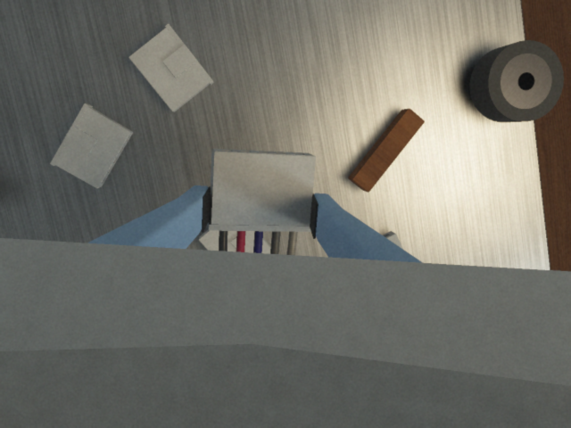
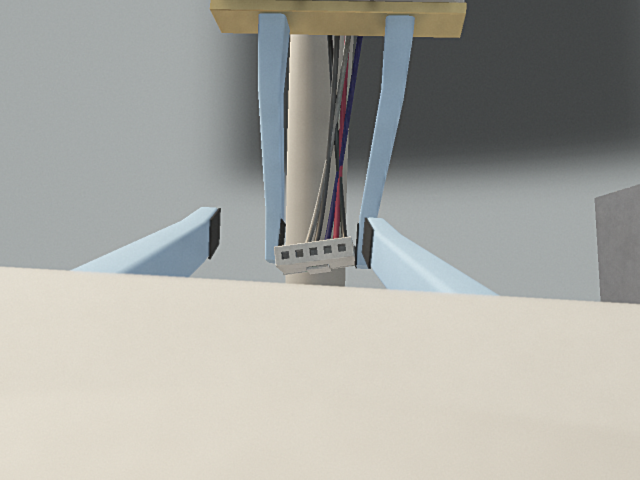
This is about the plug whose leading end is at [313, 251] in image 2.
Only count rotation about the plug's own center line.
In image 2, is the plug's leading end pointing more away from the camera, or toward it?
Toward

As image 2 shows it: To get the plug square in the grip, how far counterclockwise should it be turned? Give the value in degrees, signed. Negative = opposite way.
-11

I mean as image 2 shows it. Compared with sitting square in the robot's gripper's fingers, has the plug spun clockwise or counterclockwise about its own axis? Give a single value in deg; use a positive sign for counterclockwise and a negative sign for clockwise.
11
